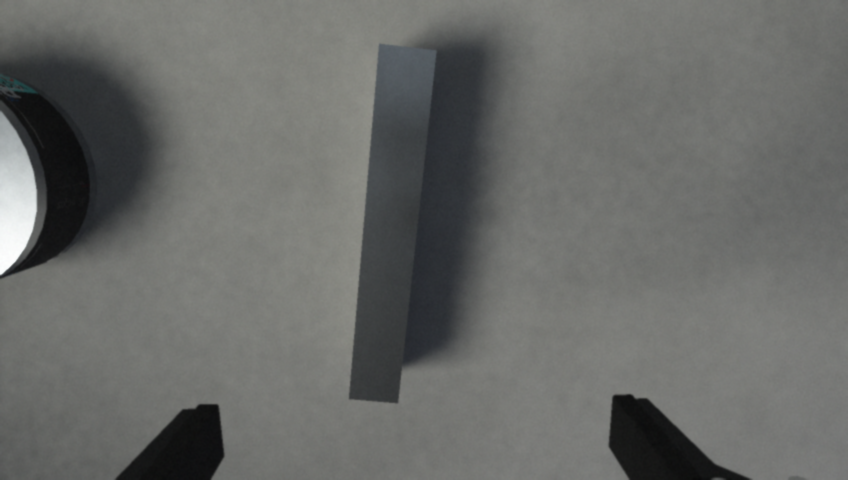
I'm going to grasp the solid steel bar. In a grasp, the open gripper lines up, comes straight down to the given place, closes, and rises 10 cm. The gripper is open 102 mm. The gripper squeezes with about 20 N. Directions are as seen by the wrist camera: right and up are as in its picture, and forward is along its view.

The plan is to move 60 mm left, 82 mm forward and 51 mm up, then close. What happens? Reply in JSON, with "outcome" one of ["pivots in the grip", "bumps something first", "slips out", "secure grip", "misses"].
{"outcome": "bumps something first"}

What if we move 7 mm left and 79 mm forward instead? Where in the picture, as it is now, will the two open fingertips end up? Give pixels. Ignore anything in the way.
[283, 357] and [523, 352]

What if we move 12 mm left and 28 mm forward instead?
[222, 396] and [541, 388]

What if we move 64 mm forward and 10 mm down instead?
[289, 391] and [548, 385]

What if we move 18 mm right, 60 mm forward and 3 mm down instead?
[333, 377] and [596, 371]
